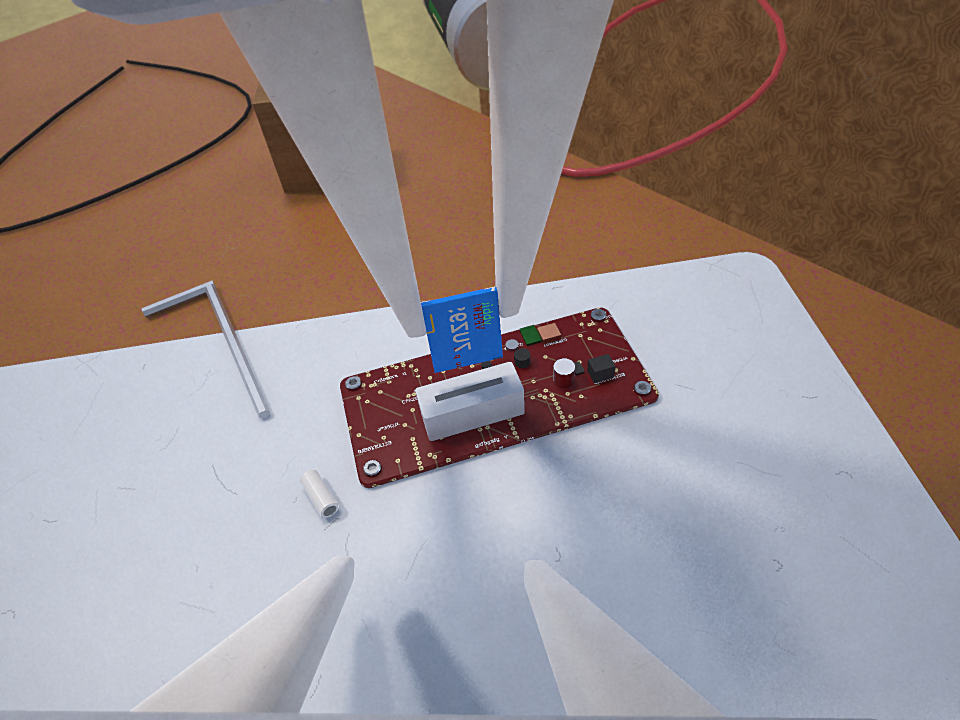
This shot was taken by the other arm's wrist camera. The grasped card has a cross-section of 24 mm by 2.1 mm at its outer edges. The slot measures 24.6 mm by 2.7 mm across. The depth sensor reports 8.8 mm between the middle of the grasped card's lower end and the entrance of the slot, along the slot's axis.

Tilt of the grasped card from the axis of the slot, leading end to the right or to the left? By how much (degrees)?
0°
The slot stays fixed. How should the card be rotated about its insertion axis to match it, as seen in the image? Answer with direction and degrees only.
counterclockwise 4 degrees
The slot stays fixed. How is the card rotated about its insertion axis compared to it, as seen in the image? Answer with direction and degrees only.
clockwise 4 degrees
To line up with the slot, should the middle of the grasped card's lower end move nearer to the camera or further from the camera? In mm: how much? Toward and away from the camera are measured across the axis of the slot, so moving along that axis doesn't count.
Nearer, 4.4 mm
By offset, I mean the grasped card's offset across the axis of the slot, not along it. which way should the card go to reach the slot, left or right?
left
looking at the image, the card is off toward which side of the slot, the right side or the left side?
the right side
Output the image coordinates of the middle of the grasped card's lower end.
x=468, y=363
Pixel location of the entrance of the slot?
x=469, y=389
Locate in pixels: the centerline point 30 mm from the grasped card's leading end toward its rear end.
x=459, y=300
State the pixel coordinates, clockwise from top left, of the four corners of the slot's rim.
x=434, y=396, x=501, y=377, x=503, y=382, x=436, y=402
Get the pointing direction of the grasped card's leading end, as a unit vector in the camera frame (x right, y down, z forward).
[0.08, 0.65, 0.76]
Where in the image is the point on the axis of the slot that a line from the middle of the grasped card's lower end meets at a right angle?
x=466, y=373
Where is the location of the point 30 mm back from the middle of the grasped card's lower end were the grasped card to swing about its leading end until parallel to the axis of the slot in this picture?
x=459, y=300
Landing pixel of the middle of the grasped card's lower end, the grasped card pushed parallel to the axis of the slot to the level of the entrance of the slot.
x=470, y=379
